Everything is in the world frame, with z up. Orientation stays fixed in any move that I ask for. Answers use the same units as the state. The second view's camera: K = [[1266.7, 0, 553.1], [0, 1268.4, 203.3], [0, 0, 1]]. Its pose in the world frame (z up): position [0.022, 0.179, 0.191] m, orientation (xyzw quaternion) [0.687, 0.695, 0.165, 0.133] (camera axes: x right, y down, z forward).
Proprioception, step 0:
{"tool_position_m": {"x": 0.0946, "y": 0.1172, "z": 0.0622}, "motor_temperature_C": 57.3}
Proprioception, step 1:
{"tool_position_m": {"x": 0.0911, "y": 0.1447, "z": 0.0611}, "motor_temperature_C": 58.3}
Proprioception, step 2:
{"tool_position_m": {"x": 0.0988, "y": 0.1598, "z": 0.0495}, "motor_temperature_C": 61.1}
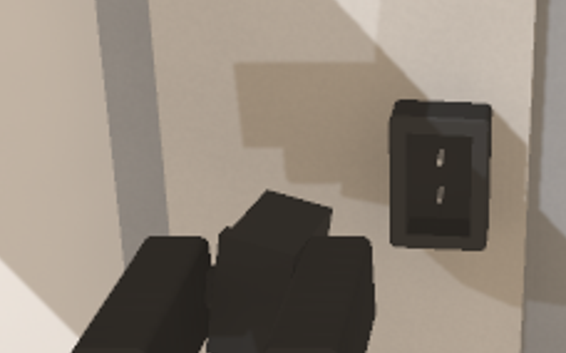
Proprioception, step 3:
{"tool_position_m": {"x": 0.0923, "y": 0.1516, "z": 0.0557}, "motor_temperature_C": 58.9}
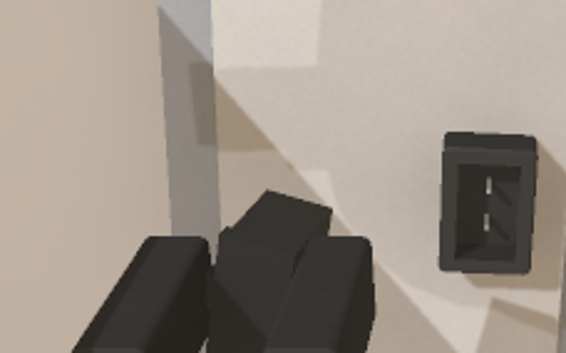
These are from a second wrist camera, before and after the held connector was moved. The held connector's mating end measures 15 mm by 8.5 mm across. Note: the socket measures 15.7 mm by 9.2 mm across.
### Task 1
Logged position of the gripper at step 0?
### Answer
{"x": 0.0946, "y": 0.1172, "z": 0.0622}
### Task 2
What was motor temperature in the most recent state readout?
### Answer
58.9 C
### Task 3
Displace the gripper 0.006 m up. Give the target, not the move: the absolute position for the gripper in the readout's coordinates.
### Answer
{"x": 0.0923, "y": 0.1516, "z": 0.0617}
